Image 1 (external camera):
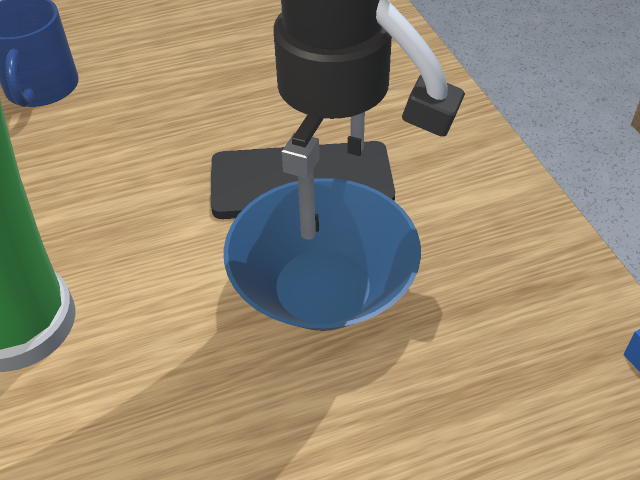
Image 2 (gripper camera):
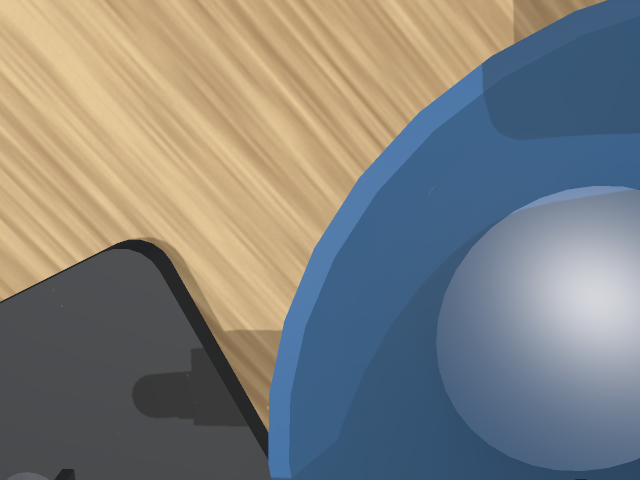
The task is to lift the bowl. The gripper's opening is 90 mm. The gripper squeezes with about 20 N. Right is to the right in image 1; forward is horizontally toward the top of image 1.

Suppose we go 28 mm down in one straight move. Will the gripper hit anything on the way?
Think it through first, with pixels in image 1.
Path of the gripper's tip: (333, 190) to (334, 214)
Height above the table: 45 mm to 17 mm
Nothing is in the way.
Answer: No.
